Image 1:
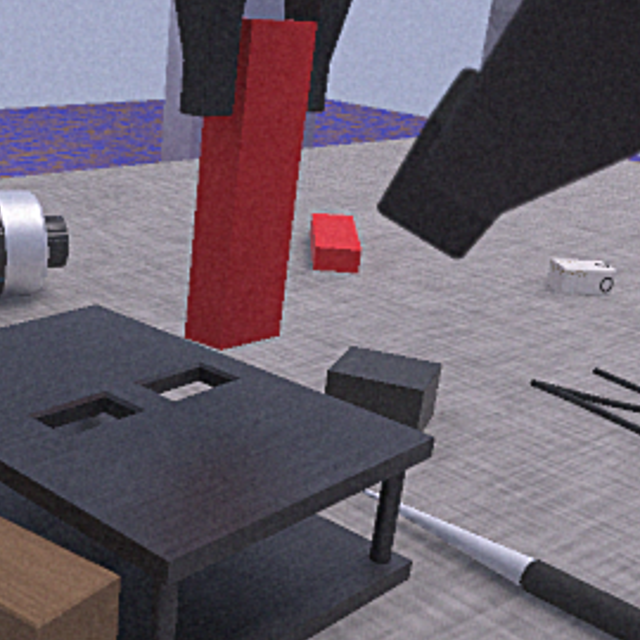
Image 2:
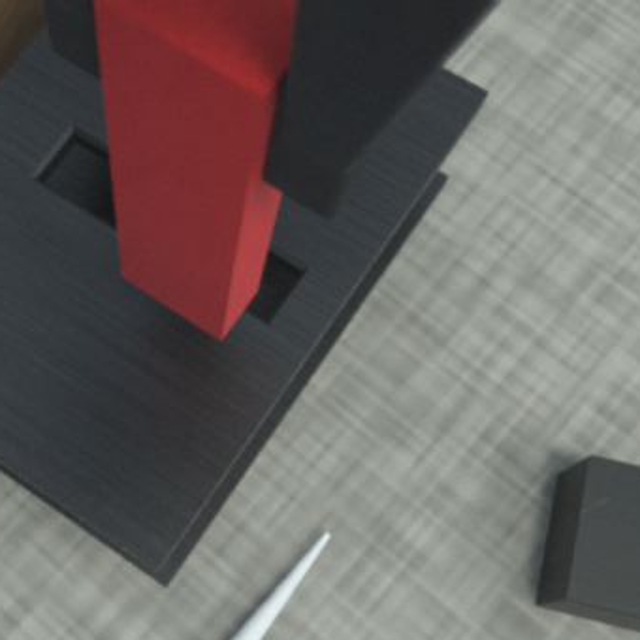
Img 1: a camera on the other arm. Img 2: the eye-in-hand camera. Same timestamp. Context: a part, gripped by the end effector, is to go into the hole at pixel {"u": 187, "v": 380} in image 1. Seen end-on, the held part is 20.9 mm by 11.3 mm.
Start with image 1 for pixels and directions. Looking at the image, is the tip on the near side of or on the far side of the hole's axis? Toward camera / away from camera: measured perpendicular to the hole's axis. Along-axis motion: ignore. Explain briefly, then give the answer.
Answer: Image 1: tip at (232, 337), hole at (187, 380)
Image 2: tip at (189, 283), hole at (236, 263)
Let g be the gap along the axis, d the offset away from image 1's camera, and s the offset to the right in image 1
s ≈ 9.9 mm
In image 1 it looks 10.9 mm out along the axis: 0.93 g + 0.37 d - 0.01 s = 10.9
In image 2 it looks -7.9 mm across the axis (right is positive): 0.98 d + 0.18 s = -7.9
Solving: g = 15.8 mm, d = -9.9 mm
Final answer: Near side
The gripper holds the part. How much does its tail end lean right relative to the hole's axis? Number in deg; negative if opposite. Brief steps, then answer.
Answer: Tip at (232, 337)
50 mm back along its center line: (254, 118)
If it were straight, that would be at (253, 119)
The difference has a component of 1.7 px right
At about 4.64 px/mm, that's 1.7 / 4.64 = 0.4 mm
Its tail end leans asin(0.4 / 50) = 0° that way
Final answer: 0
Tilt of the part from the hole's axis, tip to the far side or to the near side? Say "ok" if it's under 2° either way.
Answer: Near side
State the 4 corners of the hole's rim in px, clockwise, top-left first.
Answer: (138, 382), (199, 363), (235, 378), (174, 398)
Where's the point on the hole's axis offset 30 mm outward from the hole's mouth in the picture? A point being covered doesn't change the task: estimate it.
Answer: (196, 264)
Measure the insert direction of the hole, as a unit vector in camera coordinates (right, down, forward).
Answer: [-0.04, 0.92, 0.40]
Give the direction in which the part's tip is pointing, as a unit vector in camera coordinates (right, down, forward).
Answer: [-0.05, 0.93, 0.35]
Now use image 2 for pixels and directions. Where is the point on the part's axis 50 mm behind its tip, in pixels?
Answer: (200, 120)
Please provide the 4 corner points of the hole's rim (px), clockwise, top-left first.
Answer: (207, 210), (302, 268), (266, 318), (171, 259)
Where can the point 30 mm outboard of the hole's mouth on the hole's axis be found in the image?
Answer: (241, 185)
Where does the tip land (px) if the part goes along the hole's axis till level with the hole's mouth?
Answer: (191, 317)
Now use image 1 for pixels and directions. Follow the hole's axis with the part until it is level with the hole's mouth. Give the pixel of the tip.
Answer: (226, 398)
